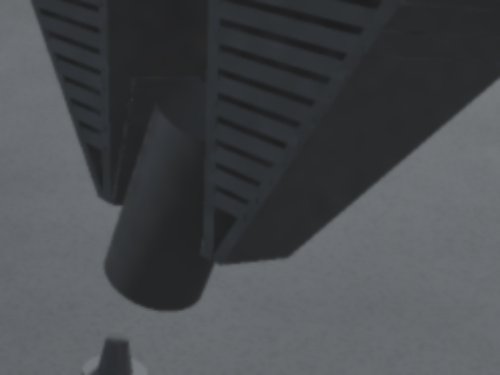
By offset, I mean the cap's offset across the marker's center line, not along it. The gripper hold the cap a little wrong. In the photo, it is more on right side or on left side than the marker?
Right side

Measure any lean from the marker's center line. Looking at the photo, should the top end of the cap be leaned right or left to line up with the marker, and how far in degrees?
Left, 12°

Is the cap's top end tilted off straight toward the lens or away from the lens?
Toward the lens, 15 degrees.

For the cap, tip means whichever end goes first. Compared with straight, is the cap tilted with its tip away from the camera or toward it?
It's tilted with its tip away from the camera.

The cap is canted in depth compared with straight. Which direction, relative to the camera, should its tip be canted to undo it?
Toward the camera
